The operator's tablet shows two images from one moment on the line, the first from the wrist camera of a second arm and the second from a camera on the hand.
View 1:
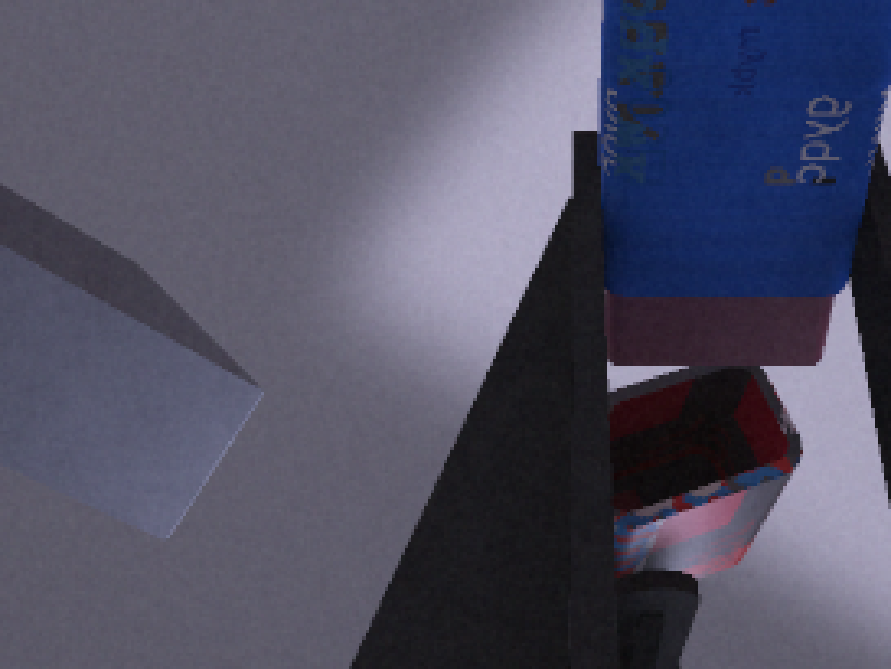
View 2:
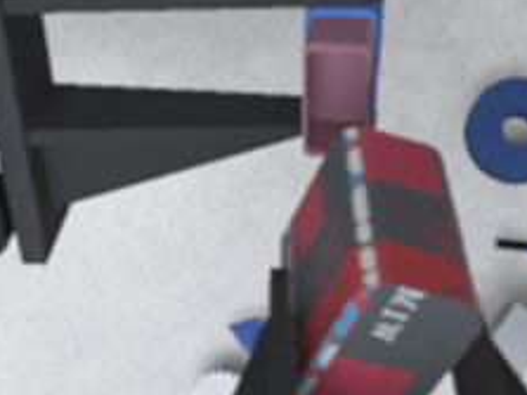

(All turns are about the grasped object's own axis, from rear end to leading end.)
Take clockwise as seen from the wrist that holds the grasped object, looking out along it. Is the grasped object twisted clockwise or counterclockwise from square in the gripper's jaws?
clockwise
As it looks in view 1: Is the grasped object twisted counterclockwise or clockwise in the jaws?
counterclockwise
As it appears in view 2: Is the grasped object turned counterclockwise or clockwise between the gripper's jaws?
clockwise
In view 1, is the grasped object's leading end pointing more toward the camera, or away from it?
toward
